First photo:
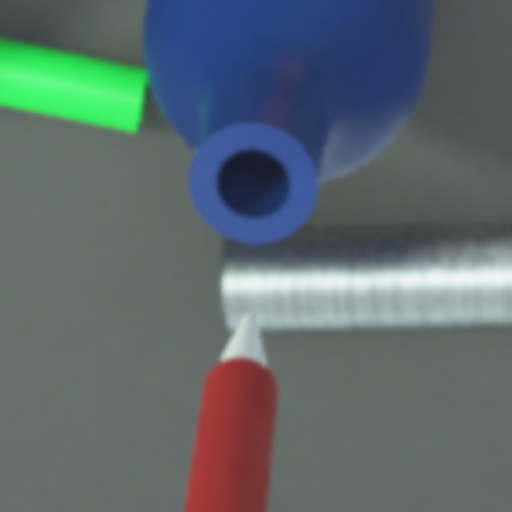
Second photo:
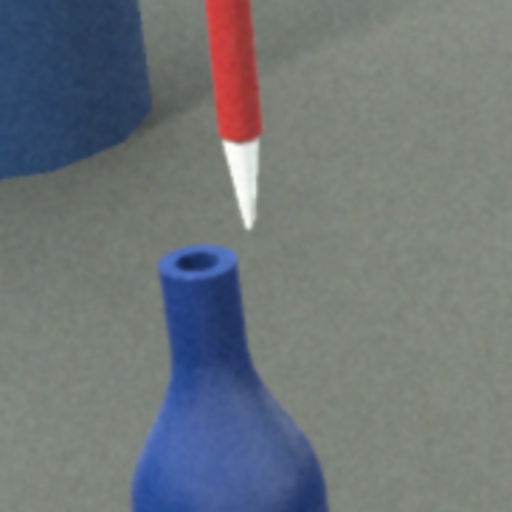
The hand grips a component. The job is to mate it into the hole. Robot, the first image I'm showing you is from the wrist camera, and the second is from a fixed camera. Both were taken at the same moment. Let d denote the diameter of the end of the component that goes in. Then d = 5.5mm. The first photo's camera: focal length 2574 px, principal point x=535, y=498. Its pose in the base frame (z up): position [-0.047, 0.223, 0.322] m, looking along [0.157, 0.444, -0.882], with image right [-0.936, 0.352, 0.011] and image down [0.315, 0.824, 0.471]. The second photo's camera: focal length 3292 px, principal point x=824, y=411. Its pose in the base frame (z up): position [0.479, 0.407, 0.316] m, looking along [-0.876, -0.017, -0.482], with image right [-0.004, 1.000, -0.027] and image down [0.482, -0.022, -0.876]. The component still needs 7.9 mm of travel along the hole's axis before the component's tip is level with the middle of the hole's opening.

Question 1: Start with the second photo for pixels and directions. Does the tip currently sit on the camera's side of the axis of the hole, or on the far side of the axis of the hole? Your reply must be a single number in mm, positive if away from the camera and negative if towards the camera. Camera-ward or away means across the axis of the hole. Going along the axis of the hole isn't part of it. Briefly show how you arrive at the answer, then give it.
The second photo: tip at x=249, y=226, hole at x=197, y=261
The first photo: tip at x=249, y=317, hole at x=253, y=184
Let g be the gap along the axis, d the offset away from the second photo's camera, and s the offset to the right in the second photo
s ≈ 8.8 mm
In the second photo it looks 4.6 mm out along the axis: 0.9 g + 0.43 d = 4.6
In the first photo it looks 12.5 mm out along the axis: 0.37 g - 0.69 d + 0.62 s = 12.5
Solving: g = 8.0 mm, d = -5.9 mm
Answer: -5.9

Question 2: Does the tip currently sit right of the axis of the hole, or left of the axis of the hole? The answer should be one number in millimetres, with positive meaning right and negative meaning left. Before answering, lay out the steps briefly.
Tip at x=249, y=226, hole at x=197, y=261
Gap along the axis ≈ 7.9 mm
Pushed straight in, it lands at x=255, y=271
Its miss has a component of 56.3 px right
Scale that way ≈ 6.39 px/mm
Offset = 56.3 / 6.39 = 8.8 mm
Answer: 8.8

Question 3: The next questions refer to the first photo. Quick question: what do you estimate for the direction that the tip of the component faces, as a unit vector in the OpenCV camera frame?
[-0.05, -0.47, 0.88]

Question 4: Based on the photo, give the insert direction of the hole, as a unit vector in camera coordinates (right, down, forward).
[-0.01, -0.47, 0.88]

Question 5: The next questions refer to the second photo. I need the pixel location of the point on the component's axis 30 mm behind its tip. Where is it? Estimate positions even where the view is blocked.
x=232, y=47

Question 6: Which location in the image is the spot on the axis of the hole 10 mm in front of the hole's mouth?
x=189, y=205

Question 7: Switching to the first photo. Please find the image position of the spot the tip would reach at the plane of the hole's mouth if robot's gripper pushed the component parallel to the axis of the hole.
x=256, y=285

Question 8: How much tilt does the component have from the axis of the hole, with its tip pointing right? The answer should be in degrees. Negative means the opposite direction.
-2
